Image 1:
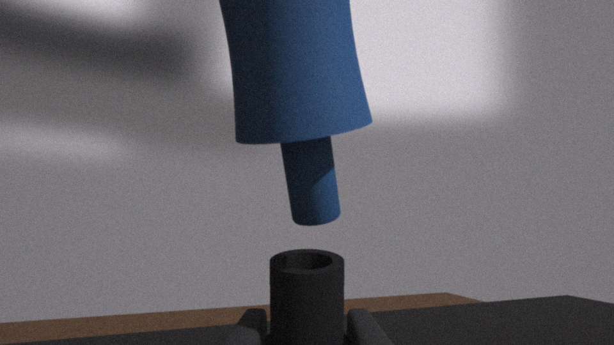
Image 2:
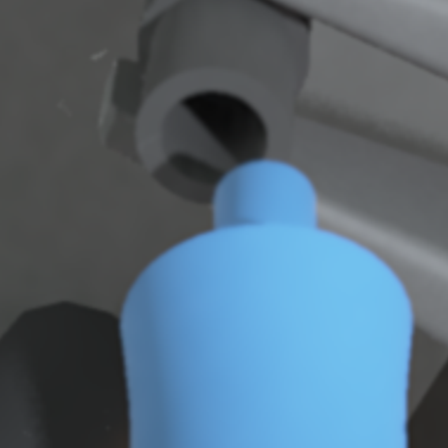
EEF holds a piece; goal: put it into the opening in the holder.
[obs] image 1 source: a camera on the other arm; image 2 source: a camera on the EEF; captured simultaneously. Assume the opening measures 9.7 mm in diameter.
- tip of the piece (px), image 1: [316, 217]
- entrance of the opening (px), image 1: [306, 260]
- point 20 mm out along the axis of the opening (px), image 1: [306, 154]
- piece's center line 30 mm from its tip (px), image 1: [290, 39]
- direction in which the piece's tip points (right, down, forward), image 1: [0.14, 0.96, 0.23]
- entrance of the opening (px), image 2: [214, 138]
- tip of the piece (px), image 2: [264, 197]
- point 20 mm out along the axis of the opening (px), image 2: [200, 264]
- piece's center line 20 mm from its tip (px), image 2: [267, 373]
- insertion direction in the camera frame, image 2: [0.00, -0.61, 0.79]
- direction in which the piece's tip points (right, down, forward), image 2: [-0.04, -0.74, 0.67]
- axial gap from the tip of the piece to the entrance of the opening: 9 mm
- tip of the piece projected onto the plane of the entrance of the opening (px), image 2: [268, 142]
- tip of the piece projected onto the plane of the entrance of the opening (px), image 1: [316, 269]

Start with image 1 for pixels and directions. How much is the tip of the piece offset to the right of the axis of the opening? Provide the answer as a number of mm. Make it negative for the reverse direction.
2

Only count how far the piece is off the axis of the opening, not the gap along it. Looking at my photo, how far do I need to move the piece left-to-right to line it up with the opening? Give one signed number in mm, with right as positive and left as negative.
-2 mm

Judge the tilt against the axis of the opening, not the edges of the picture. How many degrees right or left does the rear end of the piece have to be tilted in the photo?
8° right.

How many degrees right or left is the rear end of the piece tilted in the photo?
8° left.

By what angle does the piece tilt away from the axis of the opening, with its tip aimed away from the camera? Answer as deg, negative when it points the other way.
6

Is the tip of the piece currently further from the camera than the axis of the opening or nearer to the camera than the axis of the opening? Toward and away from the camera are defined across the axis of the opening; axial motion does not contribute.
nearer

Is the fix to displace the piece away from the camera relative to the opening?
Yes
